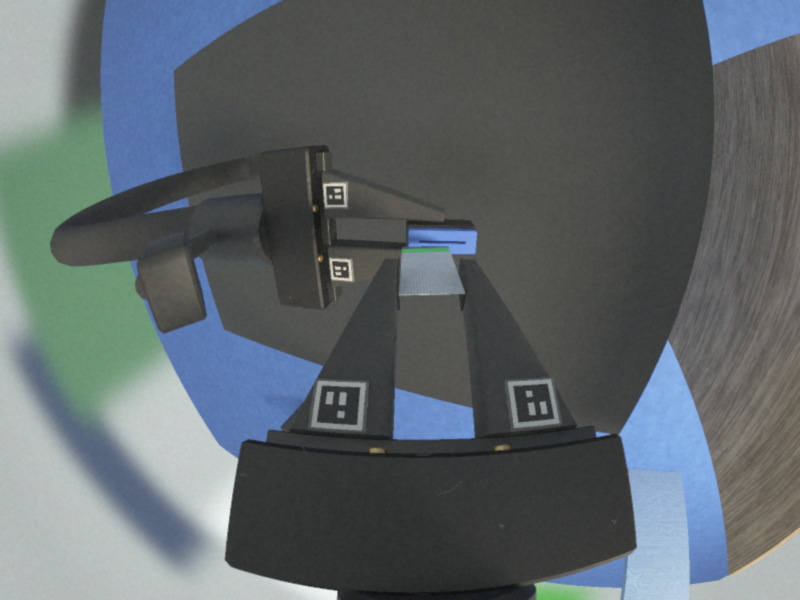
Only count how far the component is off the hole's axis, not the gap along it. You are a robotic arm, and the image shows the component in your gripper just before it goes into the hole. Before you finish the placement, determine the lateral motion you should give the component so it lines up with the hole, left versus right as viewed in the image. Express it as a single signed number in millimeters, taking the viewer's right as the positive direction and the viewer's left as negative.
+10.1 mm
